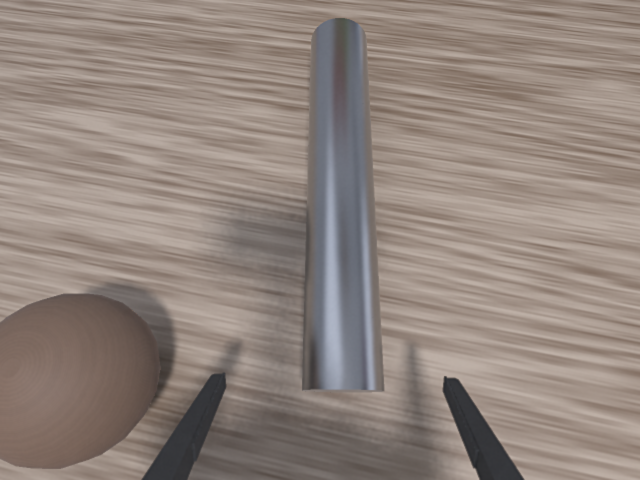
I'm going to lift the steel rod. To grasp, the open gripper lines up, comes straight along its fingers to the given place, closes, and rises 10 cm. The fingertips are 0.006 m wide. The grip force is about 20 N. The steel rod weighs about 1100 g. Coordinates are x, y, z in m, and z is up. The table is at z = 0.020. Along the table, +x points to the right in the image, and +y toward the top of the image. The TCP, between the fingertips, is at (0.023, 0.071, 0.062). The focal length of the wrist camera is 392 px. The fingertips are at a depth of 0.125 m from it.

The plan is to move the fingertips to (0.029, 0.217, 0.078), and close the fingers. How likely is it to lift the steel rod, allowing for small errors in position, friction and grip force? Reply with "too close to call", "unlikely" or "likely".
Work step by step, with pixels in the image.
Open fingertips: (261, 14) and (424, 12)
Their height above the table: 0.058 m
Way in: clear.
Between the pads: nothing. They close 0.033 m short of it.
Answer: unlikely
